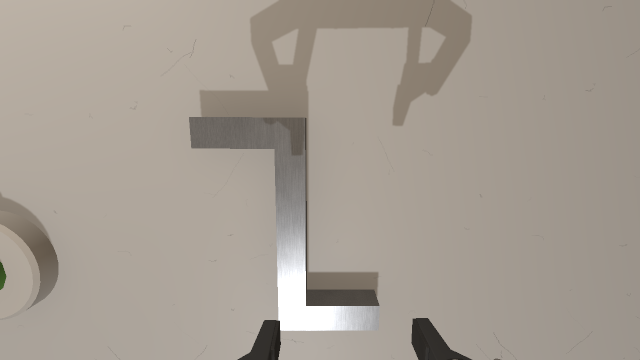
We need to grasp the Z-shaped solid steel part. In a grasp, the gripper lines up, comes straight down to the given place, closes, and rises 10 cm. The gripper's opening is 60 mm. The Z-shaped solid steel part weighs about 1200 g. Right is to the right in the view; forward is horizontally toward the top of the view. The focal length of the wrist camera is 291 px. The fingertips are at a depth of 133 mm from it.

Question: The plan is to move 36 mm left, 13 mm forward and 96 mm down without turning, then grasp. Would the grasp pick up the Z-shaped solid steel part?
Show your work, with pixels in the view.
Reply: Open fingertips: [249, 229] and [327, 228]
Their height above the table: 19 mm
Way in: clear.
The fingers overlap it by 4 mm from their tips.
Width at the pads: 21 mm
Once gripped, the pads press on it head-on.
Weight: about 1200 g
Center of mass: [292, 226], 0 mm horizontally from the middle of where it's gripped
The pads can hold that.
Answer: Yes

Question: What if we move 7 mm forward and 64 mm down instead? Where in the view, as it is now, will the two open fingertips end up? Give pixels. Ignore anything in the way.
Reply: [292, 255] and [382, 254]
